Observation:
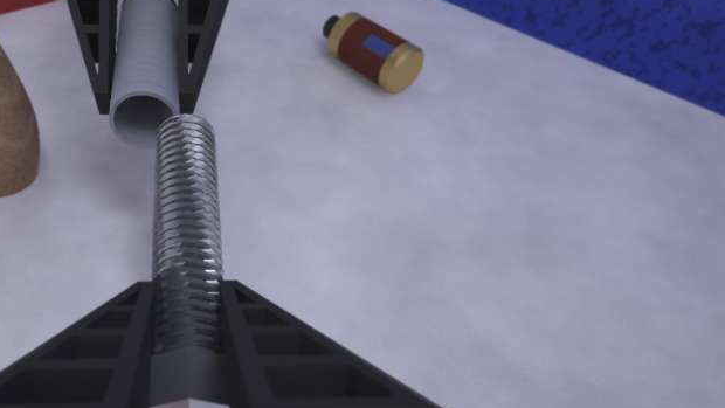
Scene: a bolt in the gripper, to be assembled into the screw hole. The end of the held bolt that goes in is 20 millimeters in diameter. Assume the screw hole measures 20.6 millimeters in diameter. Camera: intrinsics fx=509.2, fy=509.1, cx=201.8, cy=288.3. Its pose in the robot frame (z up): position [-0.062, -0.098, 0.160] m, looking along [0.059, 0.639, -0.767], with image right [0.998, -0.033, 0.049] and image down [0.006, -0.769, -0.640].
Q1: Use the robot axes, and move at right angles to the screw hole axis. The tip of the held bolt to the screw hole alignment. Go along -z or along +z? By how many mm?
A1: +z, 0.7 mm

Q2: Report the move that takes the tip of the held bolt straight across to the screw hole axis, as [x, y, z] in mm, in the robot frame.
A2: [-13.8, -0.1, 0.7]

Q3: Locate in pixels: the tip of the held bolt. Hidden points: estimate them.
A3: (185, 136)

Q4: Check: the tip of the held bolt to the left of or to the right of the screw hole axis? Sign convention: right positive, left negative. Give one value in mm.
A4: 13.8

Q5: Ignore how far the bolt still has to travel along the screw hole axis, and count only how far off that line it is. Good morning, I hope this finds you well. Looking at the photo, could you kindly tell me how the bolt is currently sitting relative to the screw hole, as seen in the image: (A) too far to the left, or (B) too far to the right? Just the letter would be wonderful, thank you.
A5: B

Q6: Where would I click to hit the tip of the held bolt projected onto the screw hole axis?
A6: (143, 133)

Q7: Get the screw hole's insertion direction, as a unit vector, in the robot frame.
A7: [0.00, 0.99, 0.12]

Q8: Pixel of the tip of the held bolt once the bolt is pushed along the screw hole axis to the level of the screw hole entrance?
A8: (185, 124)

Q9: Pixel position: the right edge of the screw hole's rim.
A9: (175, 123)

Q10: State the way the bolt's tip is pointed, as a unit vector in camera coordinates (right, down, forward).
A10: [-0.03, -0.84, 0.54]

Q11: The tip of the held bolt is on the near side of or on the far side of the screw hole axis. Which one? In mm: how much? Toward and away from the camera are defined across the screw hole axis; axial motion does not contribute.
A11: Far side, 0.4 mm

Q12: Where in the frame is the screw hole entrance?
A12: (144, 121)
